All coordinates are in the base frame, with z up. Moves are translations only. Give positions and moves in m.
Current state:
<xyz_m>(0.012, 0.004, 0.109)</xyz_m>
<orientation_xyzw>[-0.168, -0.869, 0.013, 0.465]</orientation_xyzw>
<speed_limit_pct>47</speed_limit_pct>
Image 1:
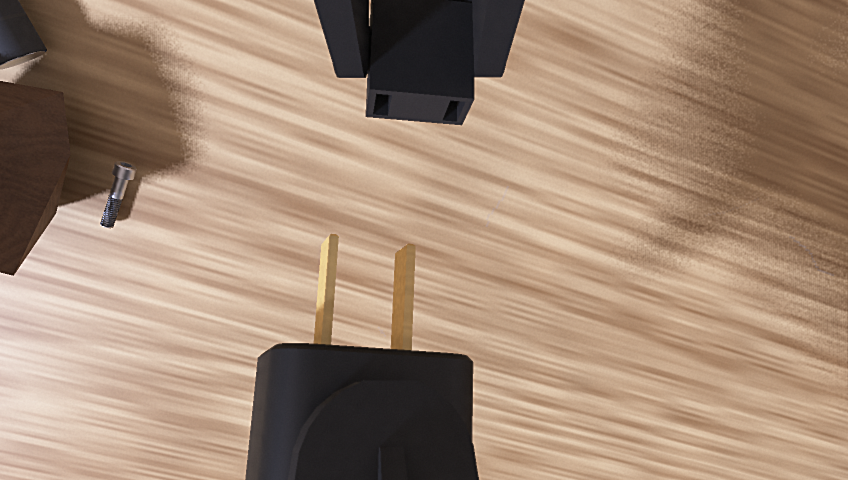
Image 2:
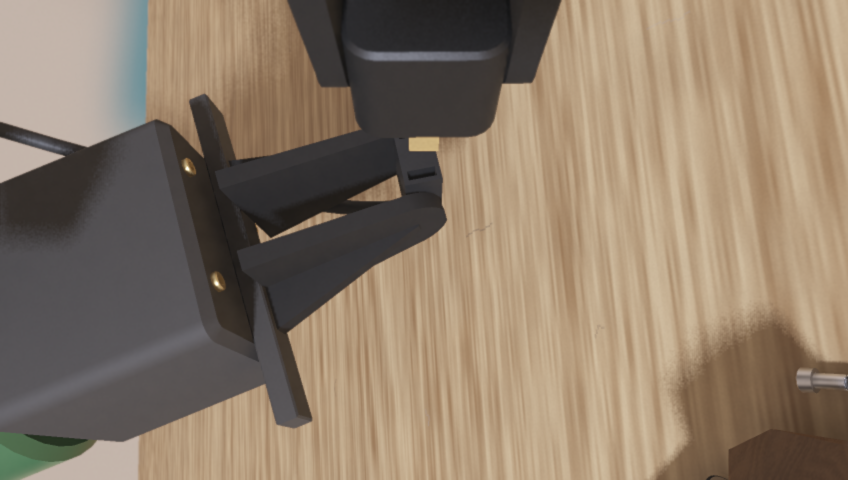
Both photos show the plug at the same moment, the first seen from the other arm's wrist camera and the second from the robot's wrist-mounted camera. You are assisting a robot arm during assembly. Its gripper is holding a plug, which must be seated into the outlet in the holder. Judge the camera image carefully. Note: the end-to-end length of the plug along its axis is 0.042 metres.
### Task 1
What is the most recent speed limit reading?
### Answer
47%
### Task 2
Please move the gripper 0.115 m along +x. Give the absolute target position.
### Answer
(0.127, 0.004, 0.109)
